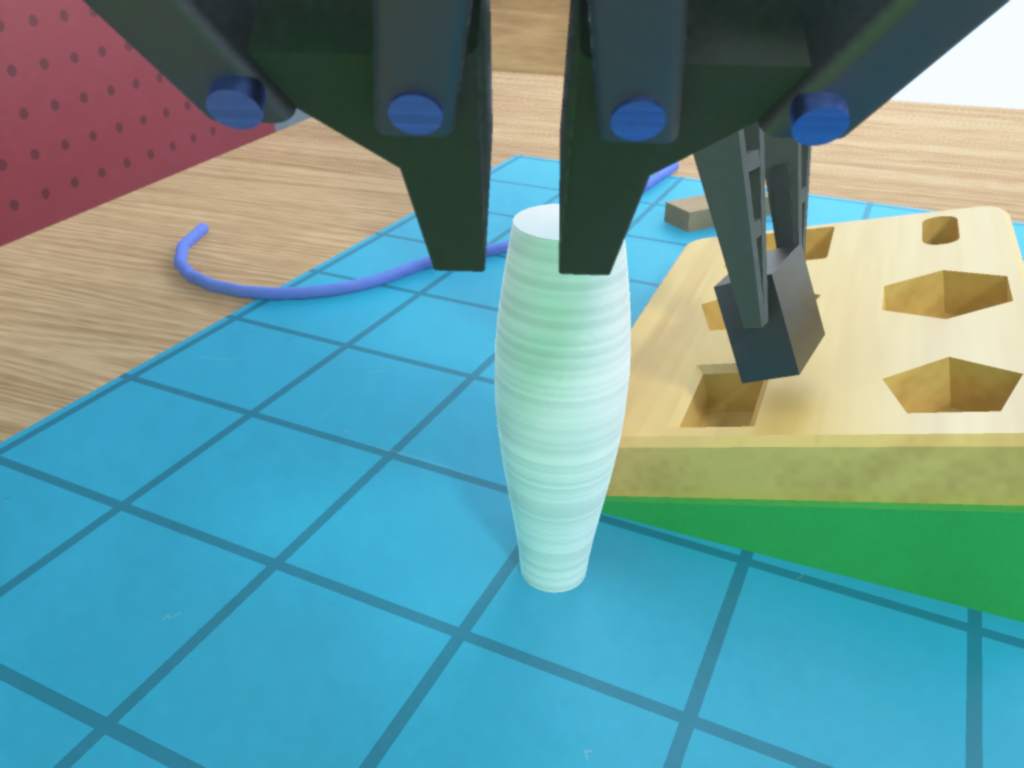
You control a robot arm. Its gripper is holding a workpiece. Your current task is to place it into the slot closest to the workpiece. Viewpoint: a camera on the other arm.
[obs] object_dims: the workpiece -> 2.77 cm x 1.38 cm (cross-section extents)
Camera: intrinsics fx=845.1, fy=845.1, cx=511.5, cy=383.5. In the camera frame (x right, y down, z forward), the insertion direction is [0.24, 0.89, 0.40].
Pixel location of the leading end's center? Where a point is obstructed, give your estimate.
(785, 358)
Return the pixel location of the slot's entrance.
(722, 393)
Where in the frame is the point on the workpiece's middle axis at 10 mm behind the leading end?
(774, 320)
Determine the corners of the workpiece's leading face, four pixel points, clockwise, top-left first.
(772, 343), (825, 334), (799, 375), (742, 383)
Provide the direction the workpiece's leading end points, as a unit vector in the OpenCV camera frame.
[0.33, 0.91, 0.23]
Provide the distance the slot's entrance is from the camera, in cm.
22.6 cm
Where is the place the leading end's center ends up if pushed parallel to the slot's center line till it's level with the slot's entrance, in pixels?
(788, 390)
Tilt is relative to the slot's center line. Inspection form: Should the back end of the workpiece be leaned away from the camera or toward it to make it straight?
The back end should be leaned 8° toward the camera.
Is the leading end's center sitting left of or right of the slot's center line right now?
Right
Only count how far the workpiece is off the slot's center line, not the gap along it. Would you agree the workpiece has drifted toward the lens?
Yes
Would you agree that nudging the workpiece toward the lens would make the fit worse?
Yes
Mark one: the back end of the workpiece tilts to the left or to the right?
left
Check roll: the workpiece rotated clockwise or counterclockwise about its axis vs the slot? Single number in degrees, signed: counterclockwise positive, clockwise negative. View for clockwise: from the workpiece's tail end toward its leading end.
-6
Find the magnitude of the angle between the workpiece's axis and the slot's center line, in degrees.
11
